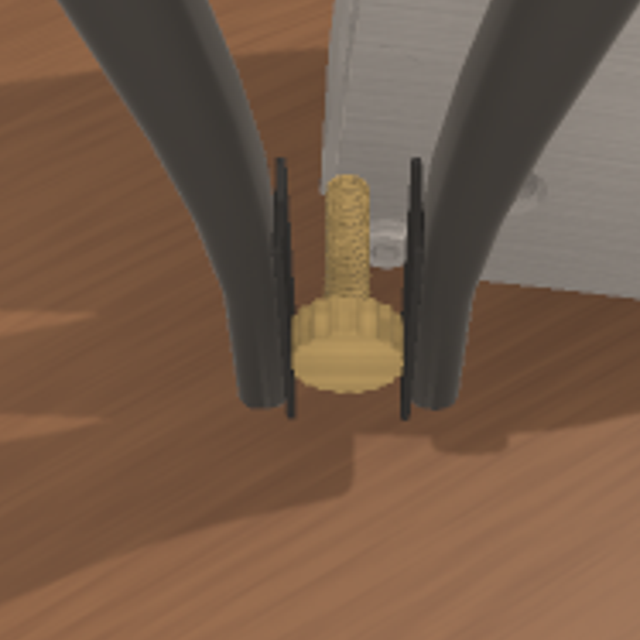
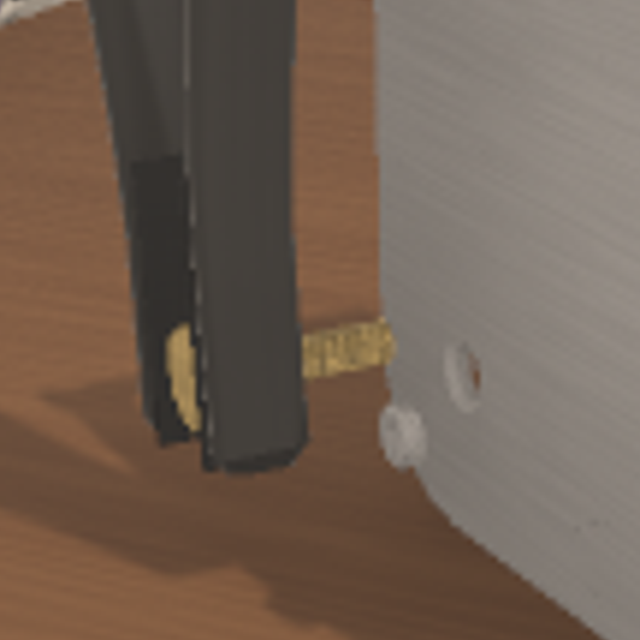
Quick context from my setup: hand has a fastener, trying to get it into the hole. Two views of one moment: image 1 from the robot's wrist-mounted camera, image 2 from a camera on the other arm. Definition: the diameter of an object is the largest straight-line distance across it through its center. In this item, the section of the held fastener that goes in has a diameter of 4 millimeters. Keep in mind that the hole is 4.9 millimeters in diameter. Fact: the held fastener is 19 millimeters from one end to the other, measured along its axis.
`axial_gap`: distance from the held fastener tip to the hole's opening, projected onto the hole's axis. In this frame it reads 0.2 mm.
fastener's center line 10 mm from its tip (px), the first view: (347, 276)
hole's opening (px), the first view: (511, 191)
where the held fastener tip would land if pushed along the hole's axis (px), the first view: (347, 185)
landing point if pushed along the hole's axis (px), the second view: (387, 340)
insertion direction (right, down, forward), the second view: [0.91, -0.17, 0.37]
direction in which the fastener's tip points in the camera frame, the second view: [0.90, -0.19, 0.39]
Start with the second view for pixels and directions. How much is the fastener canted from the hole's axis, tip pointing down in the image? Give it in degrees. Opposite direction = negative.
-1
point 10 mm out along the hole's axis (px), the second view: (355, 394)
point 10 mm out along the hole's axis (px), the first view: (514, 280)
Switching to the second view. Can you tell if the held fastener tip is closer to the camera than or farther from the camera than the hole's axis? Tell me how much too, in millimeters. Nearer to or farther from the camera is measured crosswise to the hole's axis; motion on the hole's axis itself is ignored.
14 mm farther
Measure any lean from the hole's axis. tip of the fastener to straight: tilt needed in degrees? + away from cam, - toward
-2°
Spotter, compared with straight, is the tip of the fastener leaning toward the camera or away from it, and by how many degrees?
Away from the camera, 2°
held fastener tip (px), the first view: (347, 187)
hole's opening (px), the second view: (462, 374)
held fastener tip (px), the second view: (385, 341)
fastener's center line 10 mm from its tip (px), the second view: (284, 361)
